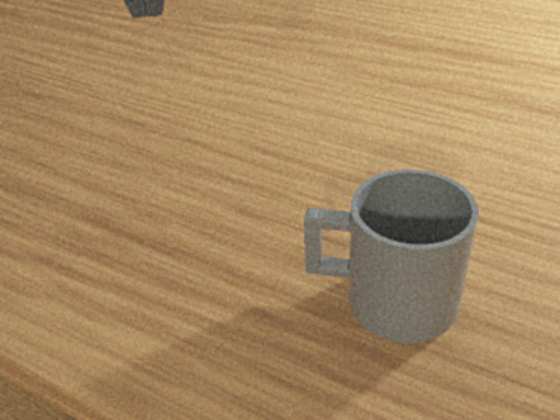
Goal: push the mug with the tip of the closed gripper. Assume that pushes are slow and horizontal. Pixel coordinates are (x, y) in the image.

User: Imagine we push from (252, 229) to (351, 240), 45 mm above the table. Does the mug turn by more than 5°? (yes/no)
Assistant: no

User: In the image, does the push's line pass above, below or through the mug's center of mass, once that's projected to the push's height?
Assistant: Through it

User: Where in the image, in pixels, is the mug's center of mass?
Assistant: (397, 261)

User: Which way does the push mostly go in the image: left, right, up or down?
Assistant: right
